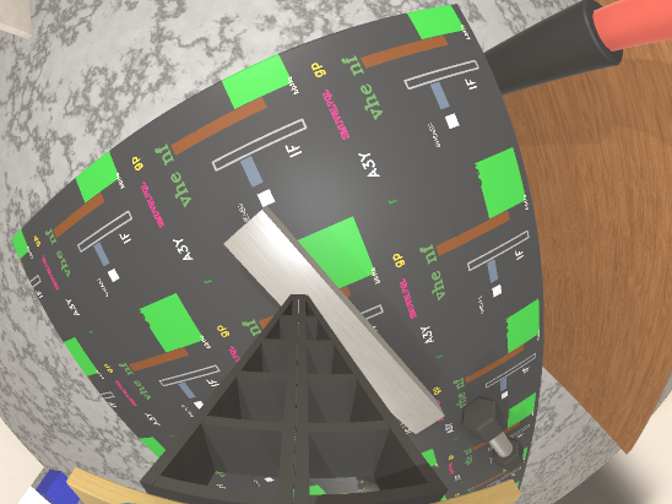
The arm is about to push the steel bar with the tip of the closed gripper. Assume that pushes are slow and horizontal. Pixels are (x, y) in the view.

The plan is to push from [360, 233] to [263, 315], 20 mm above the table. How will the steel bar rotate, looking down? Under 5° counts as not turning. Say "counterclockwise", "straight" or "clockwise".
counterclockwise
